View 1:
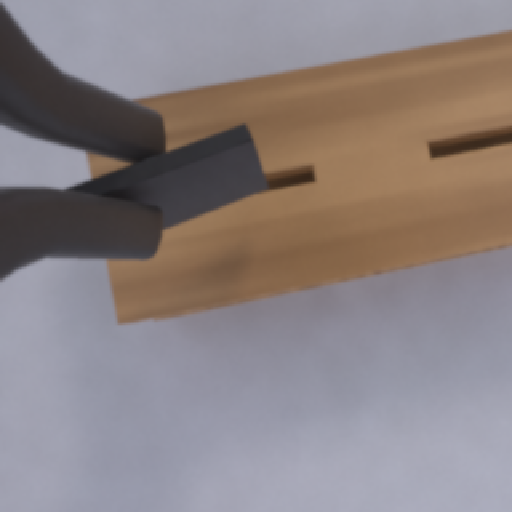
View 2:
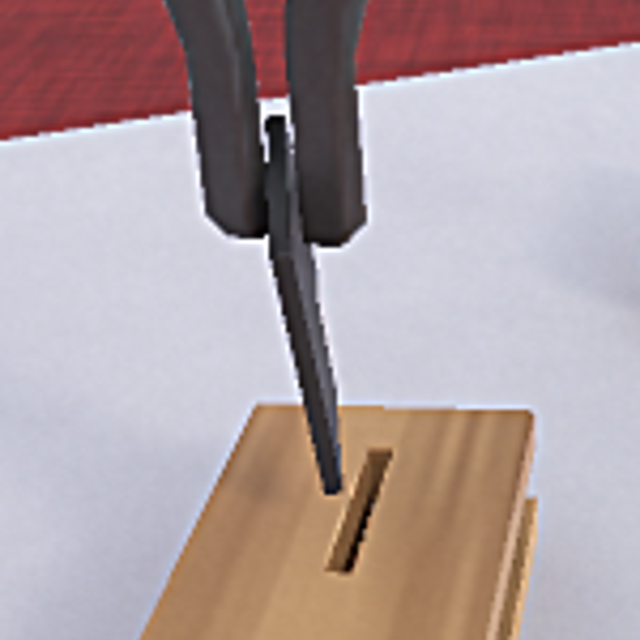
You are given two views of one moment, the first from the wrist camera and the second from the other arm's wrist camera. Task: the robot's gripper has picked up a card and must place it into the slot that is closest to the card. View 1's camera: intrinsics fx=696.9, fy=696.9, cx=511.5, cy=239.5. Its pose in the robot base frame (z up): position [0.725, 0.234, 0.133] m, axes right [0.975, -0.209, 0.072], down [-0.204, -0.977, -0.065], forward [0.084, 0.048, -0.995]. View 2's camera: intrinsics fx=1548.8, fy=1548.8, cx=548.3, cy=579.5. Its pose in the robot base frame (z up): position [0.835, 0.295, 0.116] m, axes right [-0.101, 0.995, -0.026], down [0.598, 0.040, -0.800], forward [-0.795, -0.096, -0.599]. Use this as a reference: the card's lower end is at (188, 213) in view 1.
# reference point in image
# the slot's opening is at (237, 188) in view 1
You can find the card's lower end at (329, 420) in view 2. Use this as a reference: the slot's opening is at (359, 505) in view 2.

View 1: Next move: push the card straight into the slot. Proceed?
Not yet. Swing the card's back end 6° toward the bottom of the picture and 11° away from the viewer, pivoting on its leading end. Turn it 13° clockwise, as seen from its back end. Shift the card 6 mm toward the top of the picture and 3 mm toward the viewer. Then guide it straight in.
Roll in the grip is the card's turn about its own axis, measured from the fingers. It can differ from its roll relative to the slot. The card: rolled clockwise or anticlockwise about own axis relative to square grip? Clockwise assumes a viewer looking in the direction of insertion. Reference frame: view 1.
Anticlockwise
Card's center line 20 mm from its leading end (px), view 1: (162, 190)
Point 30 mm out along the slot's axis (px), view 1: (156, 153)
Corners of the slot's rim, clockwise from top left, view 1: (158, 194), (311, 164), (315, 181), (161, 212)
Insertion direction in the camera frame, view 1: [-0.07, 0.06, 1.00]
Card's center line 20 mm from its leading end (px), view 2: (298, 279)
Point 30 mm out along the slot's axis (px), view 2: (330, 261)
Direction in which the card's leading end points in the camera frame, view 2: [0.05, 0.65, 0.75]
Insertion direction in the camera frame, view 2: [0.03, 0.80, 0.60]
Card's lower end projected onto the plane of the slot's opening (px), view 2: (336, 478)
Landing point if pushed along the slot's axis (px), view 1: (207, 218)
